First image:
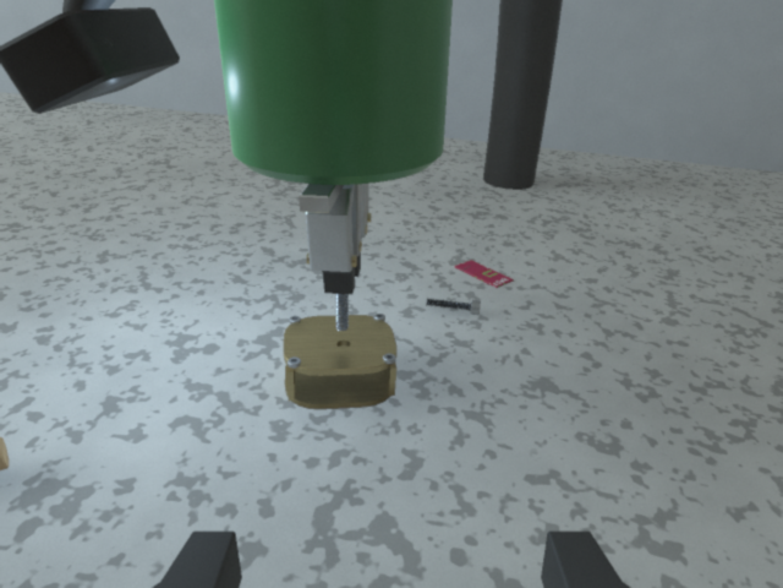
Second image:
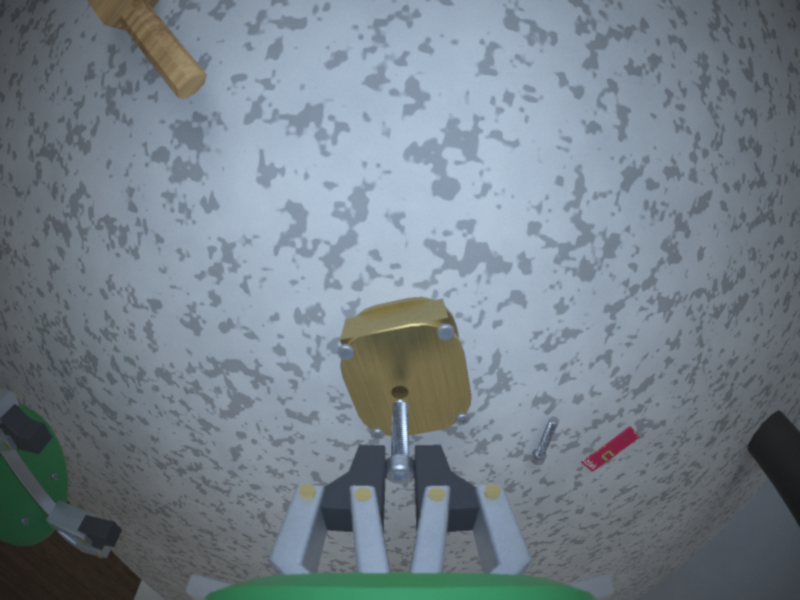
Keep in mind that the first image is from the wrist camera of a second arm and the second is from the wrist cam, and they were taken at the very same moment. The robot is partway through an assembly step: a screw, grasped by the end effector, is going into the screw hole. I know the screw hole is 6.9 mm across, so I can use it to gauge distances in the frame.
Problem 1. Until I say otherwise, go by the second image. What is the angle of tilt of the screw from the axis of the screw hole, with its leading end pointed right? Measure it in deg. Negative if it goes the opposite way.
0
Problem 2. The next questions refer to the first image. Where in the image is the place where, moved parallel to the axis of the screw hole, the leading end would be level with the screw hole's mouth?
(342, 343)
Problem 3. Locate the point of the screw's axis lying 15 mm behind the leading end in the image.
(342, 301)
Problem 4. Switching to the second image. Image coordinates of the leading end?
(400, 405)
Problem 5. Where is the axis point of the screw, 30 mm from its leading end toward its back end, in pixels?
(400, 467)
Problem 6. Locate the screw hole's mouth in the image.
(399, 392)
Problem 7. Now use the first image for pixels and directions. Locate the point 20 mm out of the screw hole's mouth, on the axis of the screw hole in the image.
(344, 308)
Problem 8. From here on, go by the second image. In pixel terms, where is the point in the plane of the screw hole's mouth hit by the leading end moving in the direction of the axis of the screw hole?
(400, 390)
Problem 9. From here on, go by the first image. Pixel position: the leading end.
(342, 328)
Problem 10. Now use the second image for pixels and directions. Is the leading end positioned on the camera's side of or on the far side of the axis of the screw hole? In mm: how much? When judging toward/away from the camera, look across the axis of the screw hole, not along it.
Camera's side, 1 mm
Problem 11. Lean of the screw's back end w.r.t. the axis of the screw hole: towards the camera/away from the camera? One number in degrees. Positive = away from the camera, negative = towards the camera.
-1
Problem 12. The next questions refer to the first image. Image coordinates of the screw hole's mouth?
(343, 344)
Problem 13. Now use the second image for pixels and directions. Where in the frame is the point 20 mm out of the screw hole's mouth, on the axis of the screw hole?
(399, 427)
